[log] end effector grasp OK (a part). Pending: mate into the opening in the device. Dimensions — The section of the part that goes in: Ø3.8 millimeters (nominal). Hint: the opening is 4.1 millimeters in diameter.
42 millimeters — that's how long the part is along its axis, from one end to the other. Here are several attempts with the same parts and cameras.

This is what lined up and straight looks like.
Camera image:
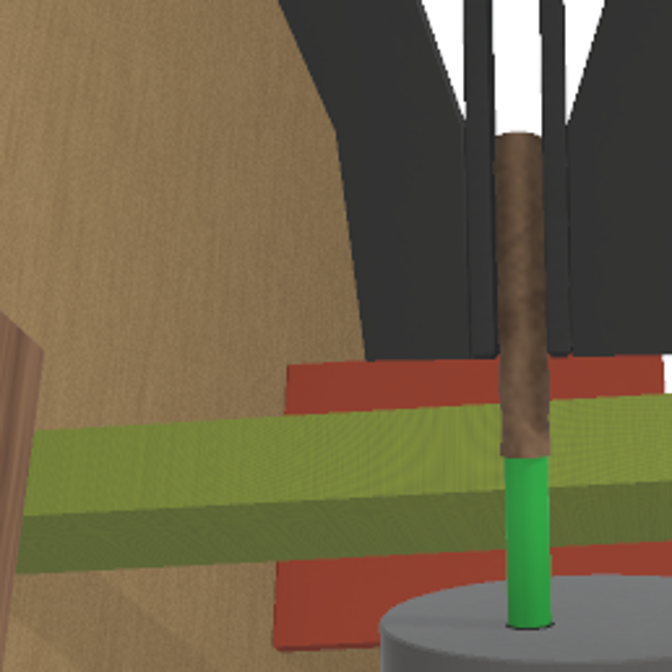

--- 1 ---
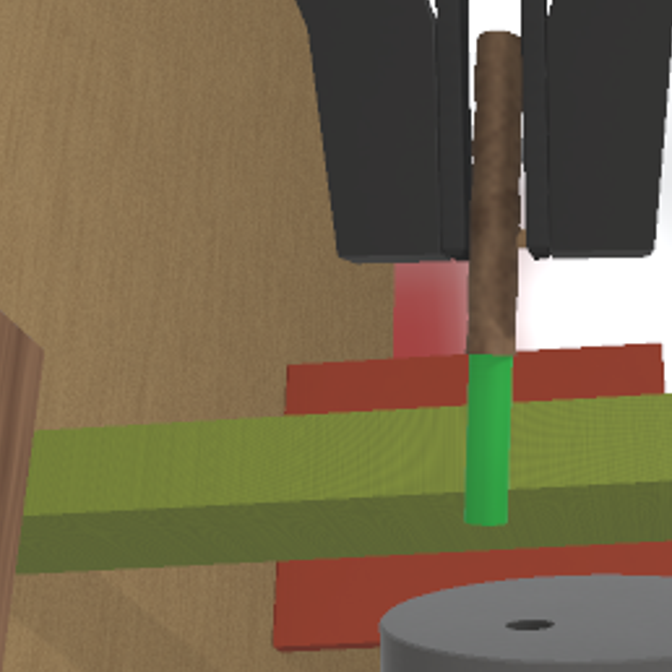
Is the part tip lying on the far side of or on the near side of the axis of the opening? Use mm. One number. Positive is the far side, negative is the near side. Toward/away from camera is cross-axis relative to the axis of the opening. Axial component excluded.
0.9
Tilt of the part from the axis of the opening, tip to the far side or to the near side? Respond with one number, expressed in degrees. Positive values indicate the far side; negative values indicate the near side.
-0.1
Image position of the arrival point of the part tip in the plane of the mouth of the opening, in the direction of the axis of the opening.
[488, 623]

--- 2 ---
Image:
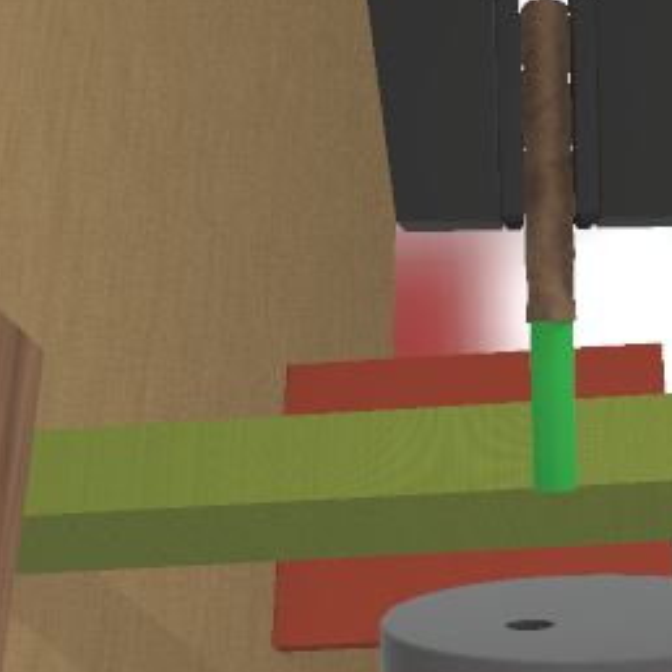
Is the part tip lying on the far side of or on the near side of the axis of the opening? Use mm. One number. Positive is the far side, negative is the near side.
1.4
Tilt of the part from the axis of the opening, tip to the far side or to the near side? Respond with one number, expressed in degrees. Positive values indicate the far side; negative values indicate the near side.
0.0
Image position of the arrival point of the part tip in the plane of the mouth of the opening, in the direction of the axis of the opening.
[558, 620]
